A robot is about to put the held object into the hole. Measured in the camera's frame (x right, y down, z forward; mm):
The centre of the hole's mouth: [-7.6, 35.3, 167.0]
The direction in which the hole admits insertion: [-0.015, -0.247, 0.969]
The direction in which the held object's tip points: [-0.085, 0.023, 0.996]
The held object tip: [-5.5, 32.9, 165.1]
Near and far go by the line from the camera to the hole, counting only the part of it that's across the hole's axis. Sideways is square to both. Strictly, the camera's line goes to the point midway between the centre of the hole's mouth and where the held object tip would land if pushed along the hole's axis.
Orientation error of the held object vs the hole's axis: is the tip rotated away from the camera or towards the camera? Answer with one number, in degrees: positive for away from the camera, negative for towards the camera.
16

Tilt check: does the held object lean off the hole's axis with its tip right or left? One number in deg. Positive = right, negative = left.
-3

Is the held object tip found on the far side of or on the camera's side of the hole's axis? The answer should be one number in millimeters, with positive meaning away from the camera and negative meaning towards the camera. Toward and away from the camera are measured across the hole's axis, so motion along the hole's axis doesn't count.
-3

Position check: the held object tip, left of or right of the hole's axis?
right
